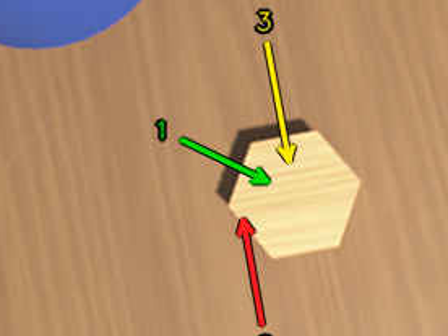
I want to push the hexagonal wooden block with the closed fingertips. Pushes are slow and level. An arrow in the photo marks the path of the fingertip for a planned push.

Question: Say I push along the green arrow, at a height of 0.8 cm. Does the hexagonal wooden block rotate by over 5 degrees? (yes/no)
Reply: no
